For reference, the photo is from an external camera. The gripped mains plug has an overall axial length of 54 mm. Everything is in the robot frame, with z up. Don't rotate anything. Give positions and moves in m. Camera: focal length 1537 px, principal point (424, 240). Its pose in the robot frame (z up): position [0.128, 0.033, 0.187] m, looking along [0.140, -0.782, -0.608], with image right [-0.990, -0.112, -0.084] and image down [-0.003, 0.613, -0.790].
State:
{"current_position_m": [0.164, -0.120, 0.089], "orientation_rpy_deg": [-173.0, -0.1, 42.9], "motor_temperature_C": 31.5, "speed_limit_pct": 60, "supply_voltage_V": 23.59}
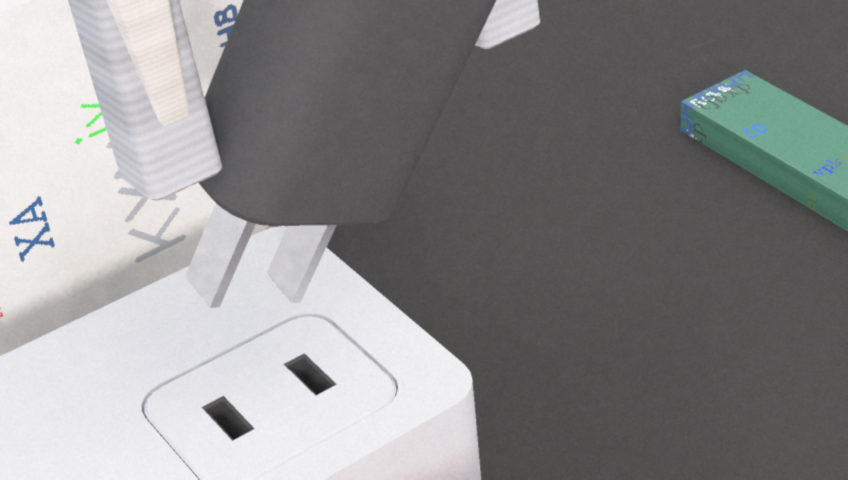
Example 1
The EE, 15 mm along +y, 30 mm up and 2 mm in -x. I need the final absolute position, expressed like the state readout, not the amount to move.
[0.162, -0.105, 0.119]
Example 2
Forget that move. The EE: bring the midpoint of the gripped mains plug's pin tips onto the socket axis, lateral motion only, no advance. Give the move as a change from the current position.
[-0.001, 0.001, 0.000]
